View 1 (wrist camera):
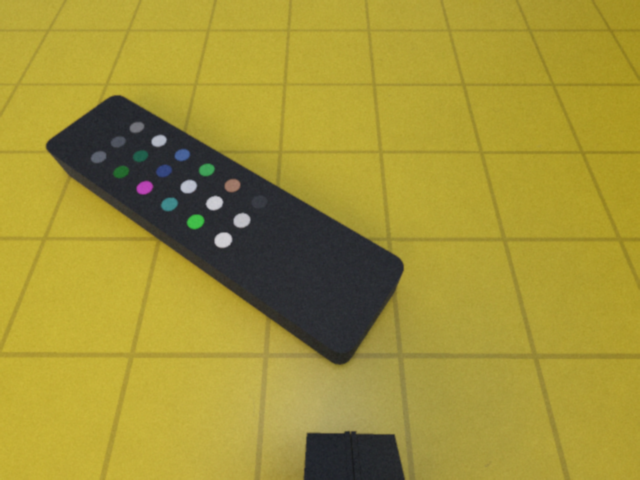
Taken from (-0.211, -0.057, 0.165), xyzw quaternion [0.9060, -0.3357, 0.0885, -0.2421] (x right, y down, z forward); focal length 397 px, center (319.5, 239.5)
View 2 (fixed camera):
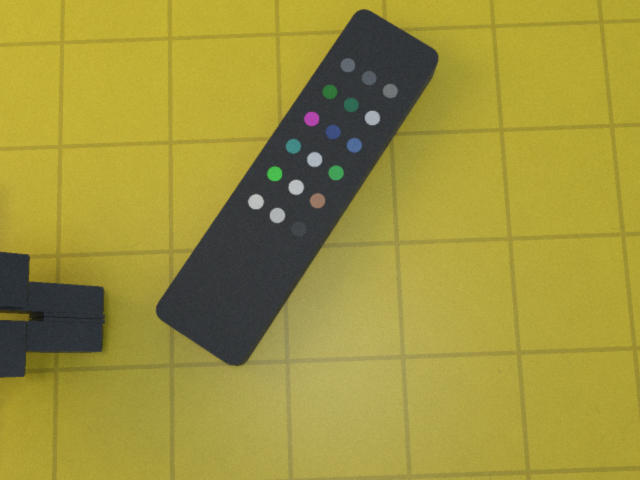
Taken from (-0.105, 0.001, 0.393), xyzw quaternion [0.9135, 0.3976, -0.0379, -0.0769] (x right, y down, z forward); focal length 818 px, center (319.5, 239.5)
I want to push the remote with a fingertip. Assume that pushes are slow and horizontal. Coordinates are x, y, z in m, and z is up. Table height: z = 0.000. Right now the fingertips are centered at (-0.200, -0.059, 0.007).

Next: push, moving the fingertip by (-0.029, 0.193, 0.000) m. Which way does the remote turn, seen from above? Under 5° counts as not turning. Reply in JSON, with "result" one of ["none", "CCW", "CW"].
{"result": "none"}

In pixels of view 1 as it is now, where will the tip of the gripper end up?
(52, 165)

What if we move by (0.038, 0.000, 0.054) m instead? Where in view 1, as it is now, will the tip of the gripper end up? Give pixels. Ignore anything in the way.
(468, 331)

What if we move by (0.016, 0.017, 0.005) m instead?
(349, 374)
